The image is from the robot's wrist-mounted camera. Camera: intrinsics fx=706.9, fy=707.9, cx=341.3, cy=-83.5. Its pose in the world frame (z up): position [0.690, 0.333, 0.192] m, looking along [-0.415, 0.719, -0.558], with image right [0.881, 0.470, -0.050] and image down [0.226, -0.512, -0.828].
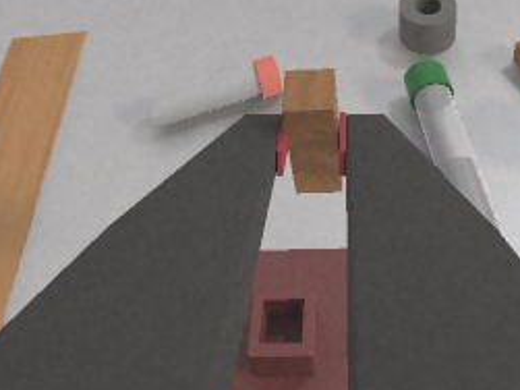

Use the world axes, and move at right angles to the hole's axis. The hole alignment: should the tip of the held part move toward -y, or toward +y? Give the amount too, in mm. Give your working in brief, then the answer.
Move to the right ≈ -13.3 mm, along [0.78, 0.63, 0.00]
Move further from the camera ≈ -2.2 mm, along [-0.63, 0.78, 0.00]
y: -13.3 × 0.63 + -2.2 × 0.78 = -10.1 mm
Answer: 10.1 mm -y
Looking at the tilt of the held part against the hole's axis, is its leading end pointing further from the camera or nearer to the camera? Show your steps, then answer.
If it were straight, the held part would be seen about 37° from end-on
It's seen about 33° from end-on
Its back end leans 37 - 33 = 4° nearer to the camera, so its leading end points further from the camera
Answer: further
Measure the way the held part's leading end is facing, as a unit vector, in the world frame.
[-0.02, 0.06, -1.00]
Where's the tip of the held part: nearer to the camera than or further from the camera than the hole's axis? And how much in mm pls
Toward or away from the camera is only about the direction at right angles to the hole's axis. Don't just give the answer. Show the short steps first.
Leading end at [319, 171], hole at [282, 320]
Gap along the axis ≈ 51.4 mm
Pushed straight in, it lands at [333, 300]
Its miss has a component of 8.8 px further from the camera
Scale that way ≈ 4.06 px/mm
Offset = 8.8 / 4.06 = 2.2 mm
Answer: 2.2 mm further
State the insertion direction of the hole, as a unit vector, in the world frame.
[0.00, 0.00, -1.00]
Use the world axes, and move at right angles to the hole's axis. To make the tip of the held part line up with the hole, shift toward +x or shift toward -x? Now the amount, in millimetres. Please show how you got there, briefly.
Move to the right ≈ -13.3 mm, along [0.78, 0.63, 0.00]
Move further from the camera ≈ -2.2 mm, along [-0.63, 0.78, 0.00]
x: -13.3 × 0.78 + -2.2 × -0.63 = -9.0 mm
Answer: 9.0 mm -x
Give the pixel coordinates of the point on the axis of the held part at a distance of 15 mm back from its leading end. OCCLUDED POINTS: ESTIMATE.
[313, 128]
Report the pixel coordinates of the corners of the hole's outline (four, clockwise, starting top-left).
[263, 299], [304, 298], [302, 342], [258, 343]
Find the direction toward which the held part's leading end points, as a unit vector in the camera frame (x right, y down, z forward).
[0.06, 0.79, 0.61]
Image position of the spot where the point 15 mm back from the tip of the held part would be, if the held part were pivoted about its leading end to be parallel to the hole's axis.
[314, 124]
